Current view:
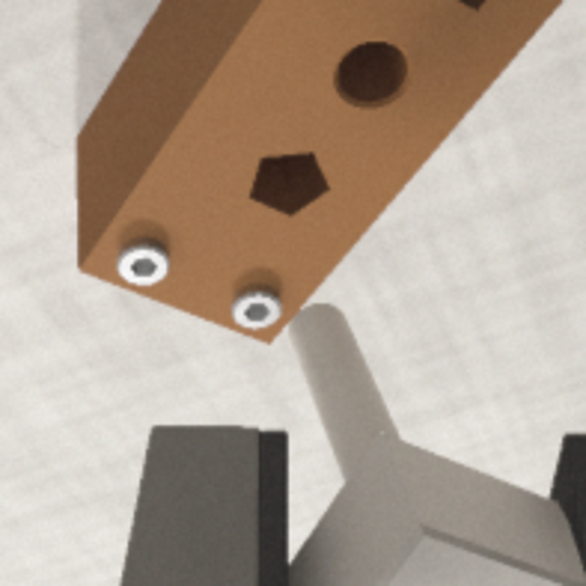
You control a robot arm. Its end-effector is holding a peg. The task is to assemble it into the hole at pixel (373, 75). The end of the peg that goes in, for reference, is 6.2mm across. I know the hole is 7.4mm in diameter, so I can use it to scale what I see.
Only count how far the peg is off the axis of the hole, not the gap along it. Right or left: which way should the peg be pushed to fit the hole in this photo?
It should be pushed to the right.
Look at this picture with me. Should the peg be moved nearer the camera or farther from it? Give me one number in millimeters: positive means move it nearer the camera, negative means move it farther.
+11 mm
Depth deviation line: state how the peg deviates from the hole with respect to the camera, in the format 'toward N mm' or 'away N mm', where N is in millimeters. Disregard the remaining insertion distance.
away 11 mm
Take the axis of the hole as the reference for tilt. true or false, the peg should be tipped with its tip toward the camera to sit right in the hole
true
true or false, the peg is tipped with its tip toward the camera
false
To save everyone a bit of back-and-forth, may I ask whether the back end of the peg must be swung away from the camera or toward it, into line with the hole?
Away
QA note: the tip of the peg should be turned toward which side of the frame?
Right
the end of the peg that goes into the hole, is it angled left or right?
left
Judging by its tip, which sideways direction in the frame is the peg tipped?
Left
